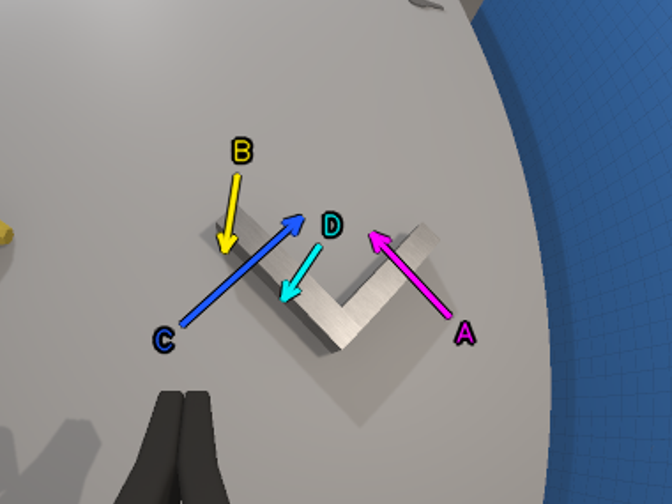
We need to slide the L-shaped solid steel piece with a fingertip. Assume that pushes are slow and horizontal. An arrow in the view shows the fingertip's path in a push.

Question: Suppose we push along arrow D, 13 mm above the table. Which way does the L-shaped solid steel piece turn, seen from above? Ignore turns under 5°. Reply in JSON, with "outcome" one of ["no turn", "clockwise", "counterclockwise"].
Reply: {"outcome": "counterclockwise"}
